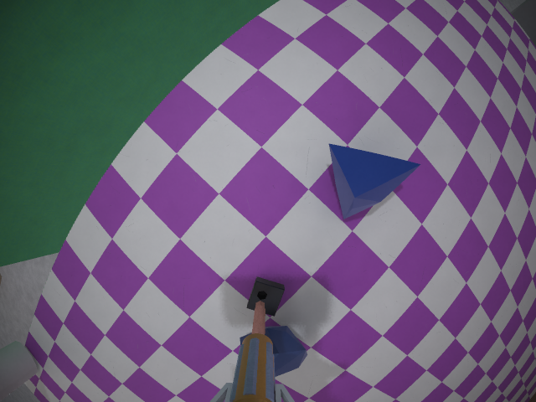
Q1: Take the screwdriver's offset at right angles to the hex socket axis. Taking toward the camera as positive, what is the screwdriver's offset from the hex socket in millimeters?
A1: -3.8 mm
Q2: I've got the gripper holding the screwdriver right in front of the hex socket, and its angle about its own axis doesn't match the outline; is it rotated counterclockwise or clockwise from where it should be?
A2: It's rotated 18° counterclockwise from where it should be.
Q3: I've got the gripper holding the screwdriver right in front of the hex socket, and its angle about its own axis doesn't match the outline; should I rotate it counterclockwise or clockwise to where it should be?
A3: Rotate it 18° clockwise.
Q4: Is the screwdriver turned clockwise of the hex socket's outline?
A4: No.
